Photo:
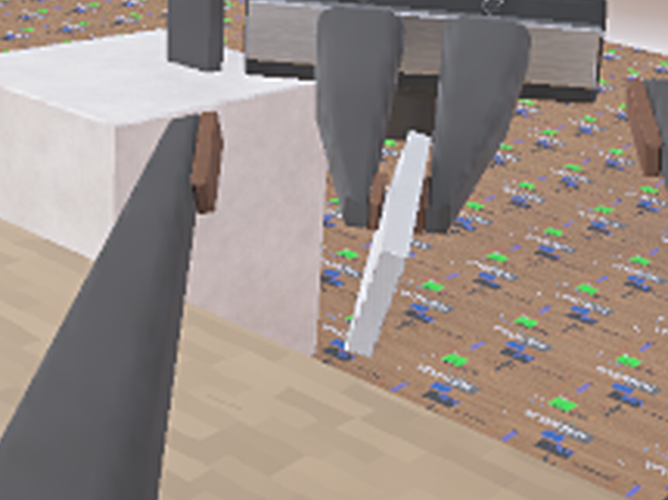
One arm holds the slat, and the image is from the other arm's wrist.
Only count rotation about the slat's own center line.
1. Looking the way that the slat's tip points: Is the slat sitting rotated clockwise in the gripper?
No
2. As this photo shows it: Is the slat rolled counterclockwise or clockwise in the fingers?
Clockwise
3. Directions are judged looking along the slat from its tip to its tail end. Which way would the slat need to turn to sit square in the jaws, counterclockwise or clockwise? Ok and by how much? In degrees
Counterclockwise, 15°
